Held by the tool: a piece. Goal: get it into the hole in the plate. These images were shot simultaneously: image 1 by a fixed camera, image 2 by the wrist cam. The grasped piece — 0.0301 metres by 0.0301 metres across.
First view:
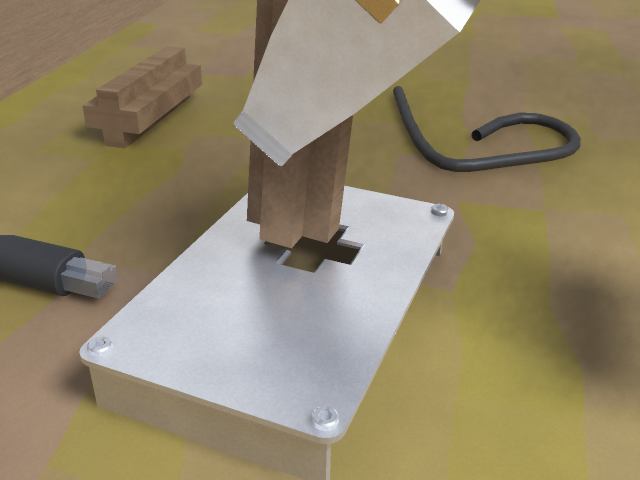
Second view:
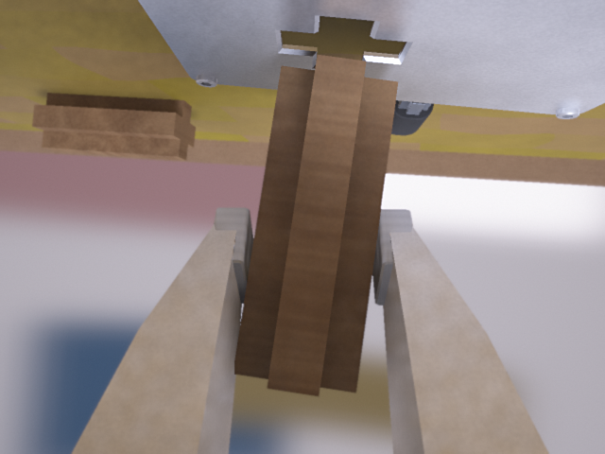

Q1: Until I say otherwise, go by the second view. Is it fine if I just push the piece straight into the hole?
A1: Not yet. Swing the piece's rear end 3° to the right and 4° away from the viewer, pivoting on its tip. Move the piece 8 mm toward the viewer. Then slide it straight in.

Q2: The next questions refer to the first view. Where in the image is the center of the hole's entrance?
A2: (314, 244)

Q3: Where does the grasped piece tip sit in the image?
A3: (293, 224)

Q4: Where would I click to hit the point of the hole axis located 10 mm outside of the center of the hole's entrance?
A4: (314, 219)

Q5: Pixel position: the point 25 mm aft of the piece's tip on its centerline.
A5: (298, 158)

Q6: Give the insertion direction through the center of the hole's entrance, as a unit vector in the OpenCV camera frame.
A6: [-0.02, 0.85, 0.53]

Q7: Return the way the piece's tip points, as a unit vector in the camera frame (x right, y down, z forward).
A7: [-0.09, 0.86, 0.50]

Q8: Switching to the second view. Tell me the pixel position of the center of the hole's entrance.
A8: (341, 48)

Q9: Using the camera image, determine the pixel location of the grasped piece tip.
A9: (338, 82)

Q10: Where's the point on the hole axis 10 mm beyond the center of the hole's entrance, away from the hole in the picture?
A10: (338, 87)

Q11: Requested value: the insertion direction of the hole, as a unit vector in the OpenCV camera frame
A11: [0.09, -1.00, 0.03]

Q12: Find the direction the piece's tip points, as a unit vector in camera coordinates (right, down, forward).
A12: [0.15, -0.99, 0.09]

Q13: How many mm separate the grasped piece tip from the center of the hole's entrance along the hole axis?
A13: 6 mm

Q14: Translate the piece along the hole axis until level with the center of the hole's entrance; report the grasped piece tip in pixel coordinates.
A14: (340, 60)

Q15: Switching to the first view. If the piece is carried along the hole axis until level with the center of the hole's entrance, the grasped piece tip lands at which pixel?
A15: (293, 239)

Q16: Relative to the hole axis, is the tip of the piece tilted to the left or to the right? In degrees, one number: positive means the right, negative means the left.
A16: -5

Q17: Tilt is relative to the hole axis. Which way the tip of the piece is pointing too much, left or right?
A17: It points too much to the left.

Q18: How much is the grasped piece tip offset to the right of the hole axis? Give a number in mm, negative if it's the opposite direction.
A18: -7

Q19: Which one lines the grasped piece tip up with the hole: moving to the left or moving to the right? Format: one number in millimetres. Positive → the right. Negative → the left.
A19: 7
